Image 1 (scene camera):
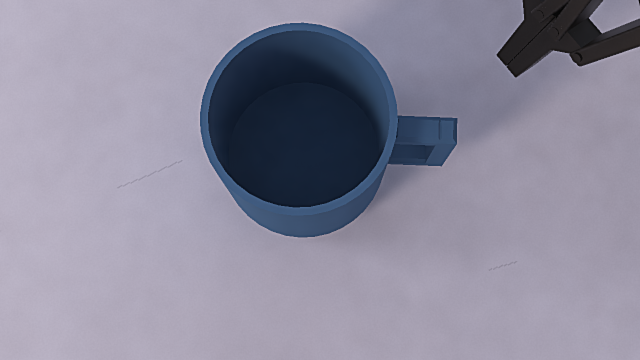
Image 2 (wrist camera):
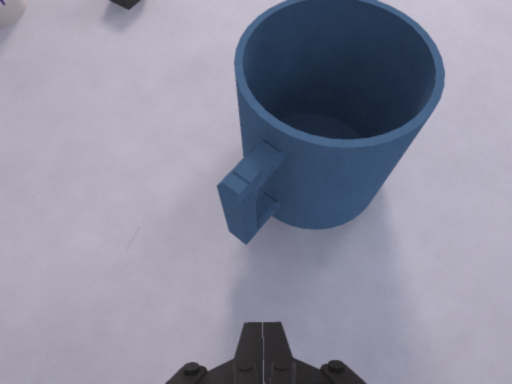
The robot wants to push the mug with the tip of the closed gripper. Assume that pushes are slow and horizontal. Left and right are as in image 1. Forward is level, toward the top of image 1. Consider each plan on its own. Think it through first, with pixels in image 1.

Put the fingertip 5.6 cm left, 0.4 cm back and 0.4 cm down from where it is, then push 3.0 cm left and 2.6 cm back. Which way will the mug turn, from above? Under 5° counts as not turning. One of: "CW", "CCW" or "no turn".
Center of mass: [313, 142]
Path: [398, 69] to [337, 122]
Looking along the push, its line passes 0.1 cm left of the center of mass.
That leaves almost no lever to turn it.
Answer: no turn

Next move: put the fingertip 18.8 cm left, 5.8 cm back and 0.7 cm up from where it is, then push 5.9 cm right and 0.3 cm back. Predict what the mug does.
Center of mass: [313, 142]
Path: [118, 175] to [244, 181]
Looking along the push, its line passes 2.3 cm right of the center of mass.
Pushing on the right turns it counterclockwise.
Answer: It slides, and turns counterclockwise by about 25° (seen from above).

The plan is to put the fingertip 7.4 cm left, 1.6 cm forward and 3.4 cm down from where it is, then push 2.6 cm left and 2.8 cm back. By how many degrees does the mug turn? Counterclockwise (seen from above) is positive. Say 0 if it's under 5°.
Center of mass: [313, 142]
Path: [359, 50] to [310, 103]
Looking along the push, its line passes 1.9 cm right of the center of mass.
Pushing on the right turns it counterclockwise.
Answer: 14
